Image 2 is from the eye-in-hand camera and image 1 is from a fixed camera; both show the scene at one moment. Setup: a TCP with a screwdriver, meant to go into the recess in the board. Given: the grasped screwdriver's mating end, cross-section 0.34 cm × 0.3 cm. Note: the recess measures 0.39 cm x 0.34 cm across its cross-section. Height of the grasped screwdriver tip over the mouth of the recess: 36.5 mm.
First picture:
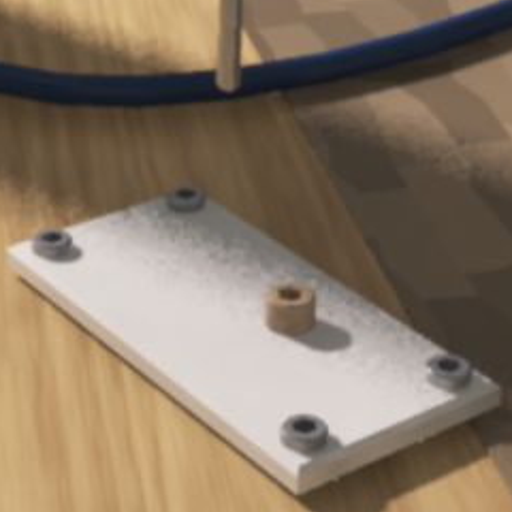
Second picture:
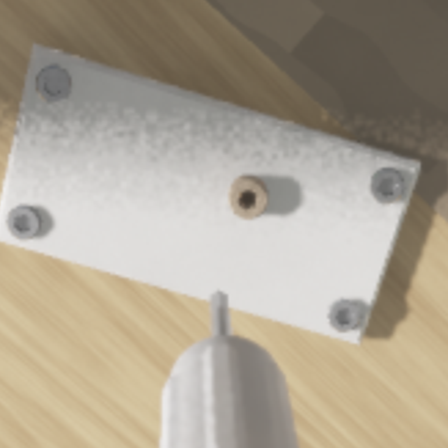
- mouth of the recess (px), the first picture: [290, 293]
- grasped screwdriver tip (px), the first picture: [228, 86]
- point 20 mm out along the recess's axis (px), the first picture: [293, 176]
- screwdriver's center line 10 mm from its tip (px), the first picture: [230, 23]
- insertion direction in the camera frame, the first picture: [0.00, 0.93, 0.36]
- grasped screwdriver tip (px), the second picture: [218, 299]
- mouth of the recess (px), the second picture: [248, 199]
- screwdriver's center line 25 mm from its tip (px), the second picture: [222, 344]
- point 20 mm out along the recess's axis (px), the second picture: [248, 223]
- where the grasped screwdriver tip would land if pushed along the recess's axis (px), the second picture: [221, 248]
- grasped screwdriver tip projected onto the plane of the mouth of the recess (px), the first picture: [226, 307]

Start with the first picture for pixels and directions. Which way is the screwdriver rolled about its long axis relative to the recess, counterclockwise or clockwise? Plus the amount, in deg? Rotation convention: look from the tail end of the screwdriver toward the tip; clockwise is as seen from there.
Unclear from this view: probably between 1° counterclockwise and 37° counterclockwise. I'd look again from closer, or from another side.

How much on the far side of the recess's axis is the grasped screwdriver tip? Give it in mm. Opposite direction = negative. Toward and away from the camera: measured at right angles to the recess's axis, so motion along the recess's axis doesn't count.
-4.5
